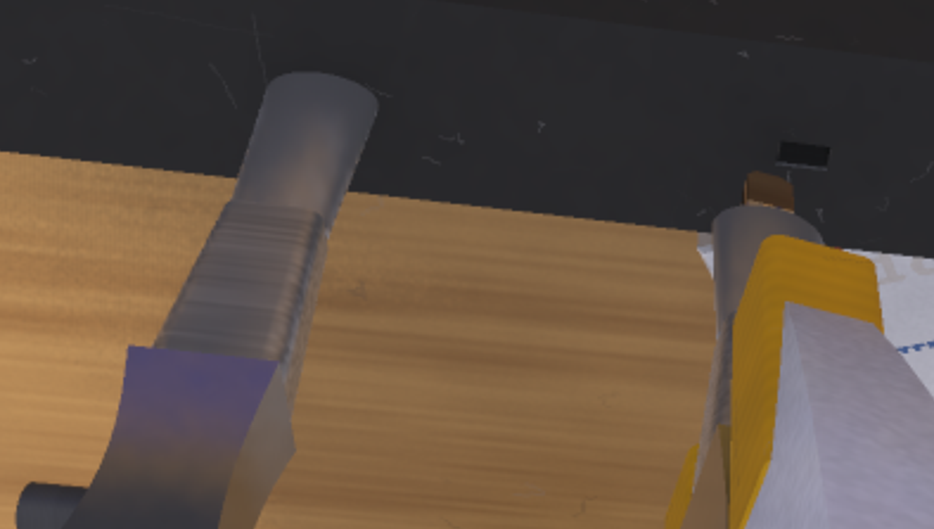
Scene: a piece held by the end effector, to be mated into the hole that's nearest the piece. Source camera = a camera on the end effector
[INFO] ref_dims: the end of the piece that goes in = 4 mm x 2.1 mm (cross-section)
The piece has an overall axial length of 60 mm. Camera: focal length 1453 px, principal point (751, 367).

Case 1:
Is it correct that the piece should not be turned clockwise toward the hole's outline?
Yes

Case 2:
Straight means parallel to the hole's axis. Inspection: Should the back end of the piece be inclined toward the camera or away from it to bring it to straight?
The back end should be inclined 14° away from the camera.

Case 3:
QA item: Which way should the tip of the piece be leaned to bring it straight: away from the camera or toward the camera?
The tip should be leaned 14° toward the camera.

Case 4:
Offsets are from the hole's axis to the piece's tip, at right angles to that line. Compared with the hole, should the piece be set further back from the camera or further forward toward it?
Further forward

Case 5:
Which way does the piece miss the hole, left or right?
left

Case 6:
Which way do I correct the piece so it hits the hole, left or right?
right
